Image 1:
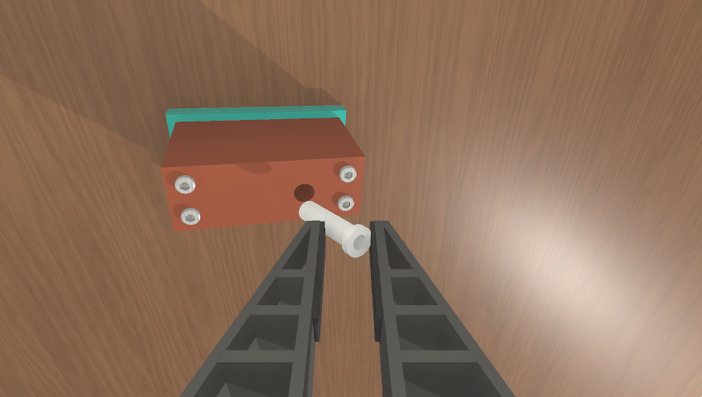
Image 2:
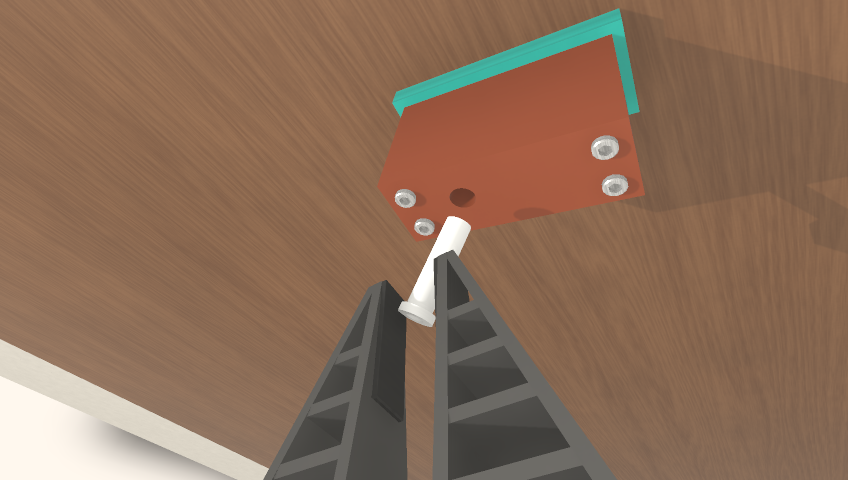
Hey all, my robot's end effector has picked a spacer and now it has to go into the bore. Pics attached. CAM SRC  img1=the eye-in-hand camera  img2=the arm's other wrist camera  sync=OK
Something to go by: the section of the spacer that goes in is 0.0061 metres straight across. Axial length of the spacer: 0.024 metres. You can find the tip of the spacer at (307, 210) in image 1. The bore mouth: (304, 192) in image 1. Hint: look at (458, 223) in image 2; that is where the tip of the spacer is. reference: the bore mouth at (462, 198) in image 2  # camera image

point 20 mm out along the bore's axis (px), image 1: (315, 230)
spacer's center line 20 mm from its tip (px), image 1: (348, 235)
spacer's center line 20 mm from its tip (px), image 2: (423, 300)
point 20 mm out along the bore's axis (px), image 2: (452, 260)
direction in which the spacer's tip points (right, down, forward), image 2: [0.42, -0.85, 0.32]
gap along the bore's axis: 9.3 mm
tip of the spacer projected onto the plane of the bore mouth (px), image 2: (463, 196)
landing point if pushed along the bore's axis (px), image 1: (302, 194)
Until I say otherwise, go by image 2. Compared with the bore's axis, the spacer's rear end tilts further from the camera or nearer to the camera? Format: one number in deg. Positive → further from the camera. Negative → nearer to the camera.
+19.9
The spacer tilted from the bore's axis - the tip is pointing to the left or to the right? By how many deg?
right, 14.4°
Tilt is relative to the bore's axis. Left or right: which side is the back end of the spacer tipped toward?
Left
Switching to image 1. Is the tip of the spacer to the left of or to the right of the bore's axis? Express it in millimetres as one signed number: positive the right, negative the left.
-0.5
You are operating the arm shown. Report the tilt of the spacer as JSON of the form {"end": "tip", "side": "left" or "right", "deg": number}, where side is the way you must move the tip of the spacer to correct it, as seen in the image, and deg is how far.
{"end": "tip", "side": "right", "deg": 24.1}
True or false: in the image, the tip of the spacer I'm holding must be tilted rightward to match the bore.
True
